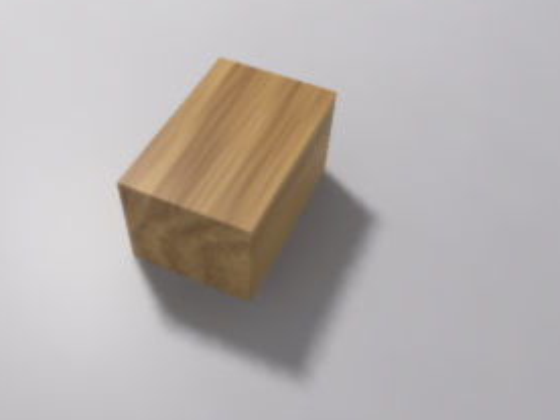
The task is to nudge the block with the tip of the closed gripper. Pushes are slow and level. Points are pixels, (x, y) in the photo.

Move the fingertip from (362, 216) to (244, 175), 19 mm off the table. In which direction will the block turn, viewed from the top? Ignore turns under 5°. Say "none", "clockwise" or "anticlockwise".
none
